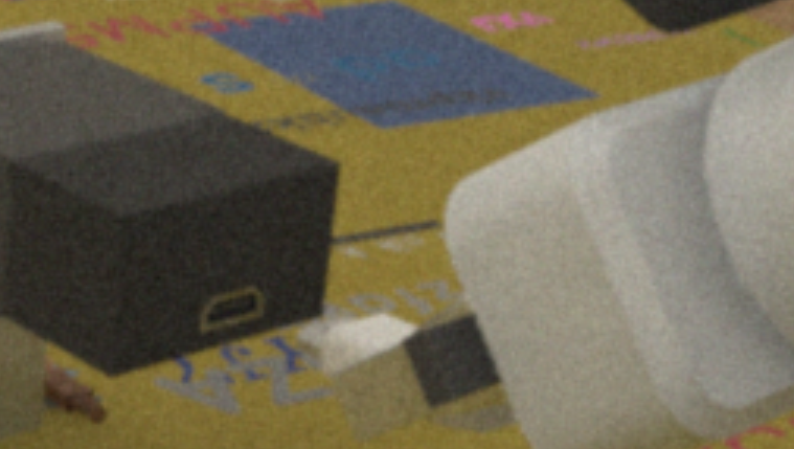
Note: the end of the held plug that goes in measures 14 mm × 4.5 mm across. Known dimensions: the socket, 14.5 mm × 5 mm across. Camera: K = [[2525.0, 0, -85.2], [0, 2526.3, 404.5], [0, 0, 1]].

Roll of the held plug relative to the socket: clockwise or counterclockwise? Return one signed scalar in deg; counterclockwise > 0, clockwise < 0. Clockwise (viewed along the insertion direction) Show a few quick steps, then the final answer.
Across its tip, its midline runs from (323, 342) to (324, 320)
Matched to the socket, that would run from (323, 342) to (324, 320)
So it's rolled about 0°
Answer: 0

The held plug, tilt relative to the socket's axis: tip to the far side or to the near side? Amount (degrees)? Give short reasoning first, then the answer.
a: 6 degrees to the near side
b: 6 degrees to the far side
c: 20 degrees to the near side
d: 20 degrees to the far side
If it were straight, the held plug would be seen about 51° from end-on
It's seen about 45° from end-on
Its tail end leans 51 - 45 = 6° to the near side, so its tip points to the far side
Answer: b

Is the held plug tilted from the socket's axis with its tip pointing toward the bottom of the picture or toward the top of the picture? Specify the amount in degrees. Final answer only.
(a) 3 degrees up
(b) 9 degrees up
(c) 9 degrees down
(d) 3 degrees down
d
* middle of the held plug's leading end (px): (323, 331)
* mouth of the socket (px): (232, 308)
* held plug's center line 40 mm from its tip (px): (470, 392)
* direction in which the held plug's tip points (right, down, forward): [-0.53, -0.30, 0.80]
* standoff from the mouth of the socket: 25.2 mm
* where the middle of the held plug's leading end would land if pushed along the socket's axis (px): (235, 287)
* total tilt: 7 degrees
